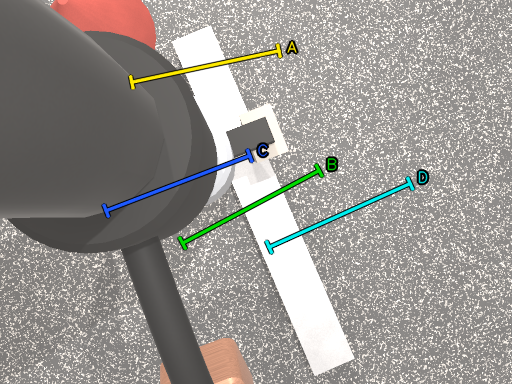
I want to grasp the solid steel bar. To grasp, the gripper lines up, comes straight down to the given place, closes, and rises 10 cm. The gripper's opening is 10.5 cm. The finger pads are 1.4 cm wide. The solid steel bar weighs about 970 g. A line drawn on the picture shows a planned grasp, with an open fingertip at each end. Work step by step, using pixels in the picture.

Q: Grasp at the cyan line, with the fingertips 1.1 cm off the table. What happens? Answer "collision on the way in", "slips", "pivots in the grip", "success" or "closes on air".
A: Open fingertips: (269, 247) and (410, 183)
Way in: a finger hits the solid steel bar at (272, 255).
Answer: collision on the way in
